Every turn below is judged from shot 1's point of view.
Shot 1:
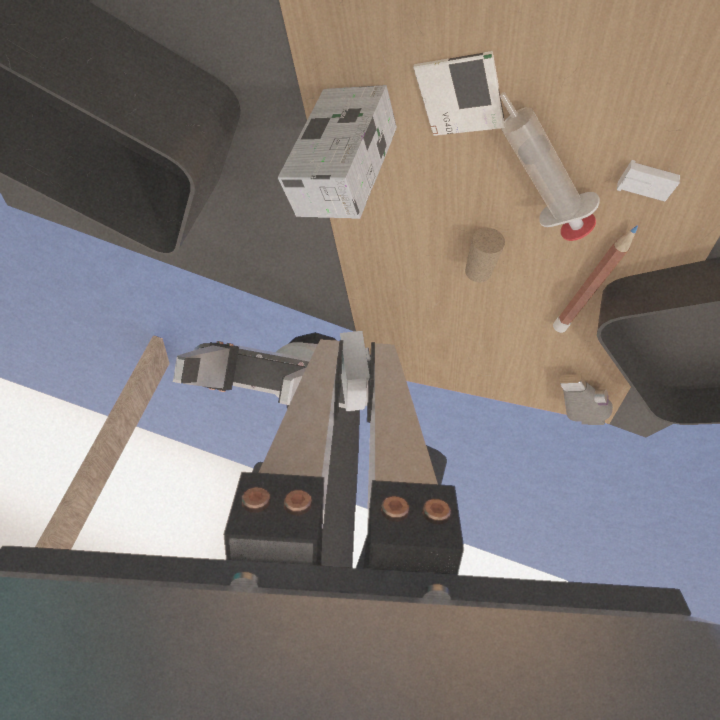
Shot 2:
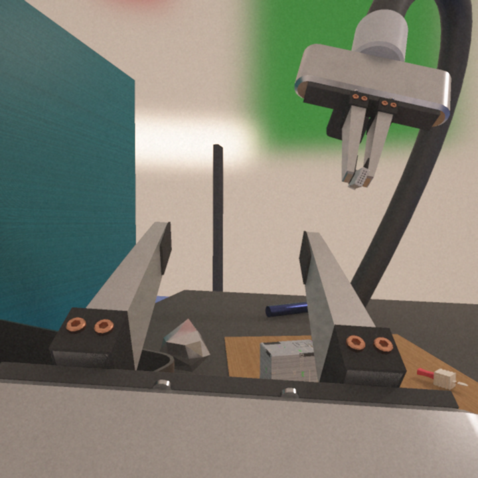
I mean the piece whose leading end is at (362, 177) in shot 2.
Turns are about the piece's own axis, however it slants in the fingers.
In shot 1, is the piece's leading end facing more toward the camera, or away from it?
Away
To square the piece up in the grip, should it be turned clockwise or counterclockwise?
Clockwise
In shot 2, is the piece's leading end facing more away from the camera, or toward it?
Toward
